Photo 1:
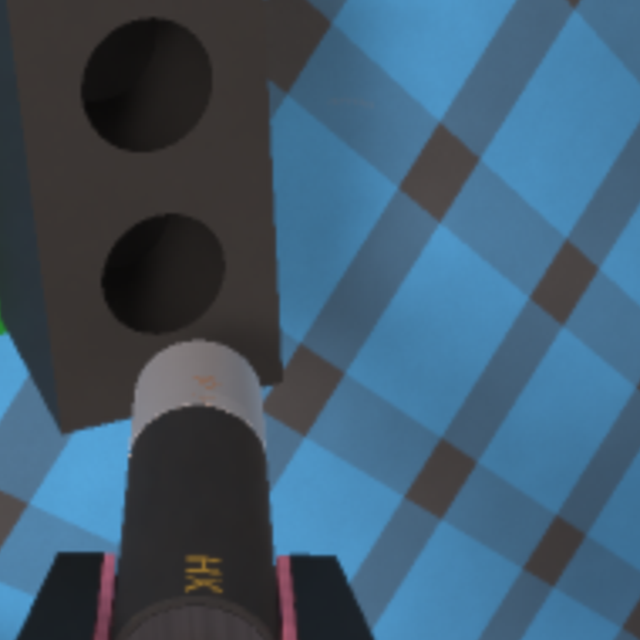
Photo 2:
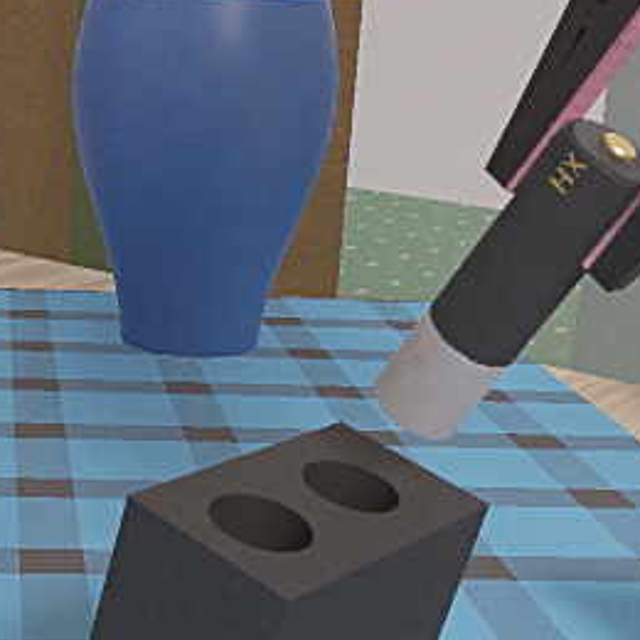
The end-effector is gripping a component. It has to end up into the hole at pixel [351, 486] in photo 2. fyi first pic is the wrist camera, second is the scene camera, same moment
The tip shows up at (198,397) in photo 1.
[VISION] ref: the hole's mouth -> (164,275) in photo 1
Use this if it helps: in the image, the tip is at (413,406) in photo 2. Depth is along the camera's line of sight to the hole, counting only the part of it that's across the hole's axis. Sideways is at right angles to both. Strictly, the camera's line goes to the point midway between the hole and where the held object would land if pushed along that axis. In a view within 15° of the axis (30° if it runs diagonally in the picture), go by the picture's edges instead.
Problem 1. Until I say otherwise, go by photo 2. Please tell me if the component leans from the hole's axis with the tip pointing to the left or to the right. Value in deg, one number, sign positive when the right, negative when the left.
-16
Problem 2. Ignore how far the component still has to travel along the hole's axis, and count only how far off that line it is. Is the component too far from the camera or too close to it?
Too far from the camera, by 8.9 mm.
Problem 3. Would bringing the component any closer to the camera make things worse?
No
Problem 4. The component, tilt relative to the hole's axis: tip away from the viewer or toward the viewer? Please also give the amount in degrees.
away, 12°
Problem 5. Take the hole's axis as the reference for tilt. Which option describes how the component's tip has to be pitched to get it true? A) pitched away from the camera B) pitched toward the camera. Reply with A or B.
B
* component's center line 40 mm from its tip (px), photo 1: (196,602)
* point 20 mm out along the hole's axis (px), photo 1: (223,347)
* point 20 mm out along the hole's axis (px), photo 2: (390,367)
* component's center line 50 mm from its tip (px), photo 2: (615,151)
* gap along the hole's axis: 11.7 mm
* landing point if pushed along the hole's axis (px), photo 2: (390,473)
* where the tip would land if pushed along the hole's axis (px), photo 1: (165,353)
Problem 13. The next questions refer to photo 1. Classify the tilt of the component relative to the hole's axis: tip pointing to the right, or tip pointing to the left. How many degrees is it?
right, 15°
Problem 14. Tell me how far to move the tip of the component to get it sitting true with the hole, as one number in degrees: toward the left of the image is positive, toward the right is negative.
15°
